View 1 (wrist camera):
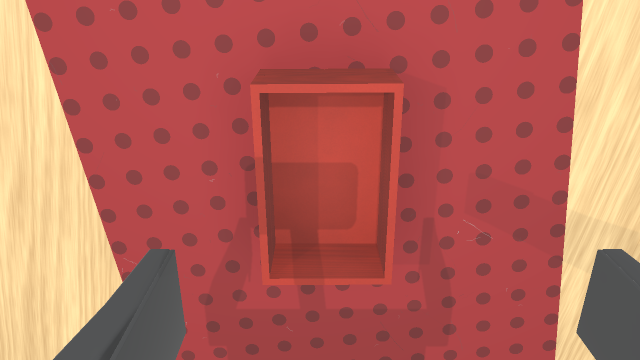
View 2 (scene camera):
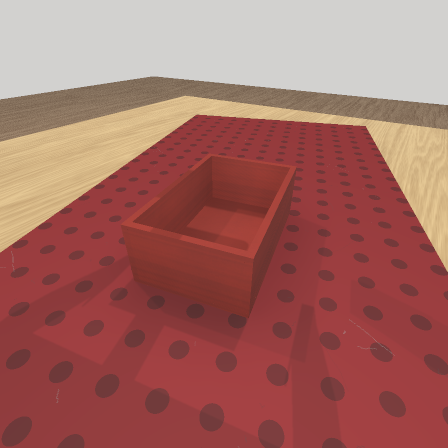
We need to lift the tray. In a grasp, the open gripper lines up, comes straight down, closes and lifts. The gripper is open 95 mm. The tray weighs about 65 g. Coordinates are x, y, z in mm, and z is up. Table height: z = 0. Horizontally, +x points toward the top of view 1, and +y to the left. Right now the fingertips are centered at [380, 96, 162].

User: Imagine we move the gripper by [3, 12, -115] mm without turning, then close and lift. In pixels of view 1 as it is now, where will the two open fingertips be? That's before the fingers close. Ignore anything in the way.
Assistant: [222, 133] and [431, 132]

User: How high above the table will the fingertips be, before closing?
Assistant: 47 mm

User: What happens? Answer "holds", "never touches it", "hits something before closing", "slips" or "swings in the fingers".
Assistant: never touches it

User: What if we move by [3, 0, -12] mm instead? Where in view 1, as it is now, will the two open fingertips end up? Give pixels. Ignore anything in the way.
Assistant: [192, 252] and [563, 252]

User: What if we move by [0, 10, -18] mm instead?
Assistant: [160, 252] and [513, 252]

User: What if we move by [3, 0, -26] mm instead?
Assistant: [204, 228] and [540, 228]
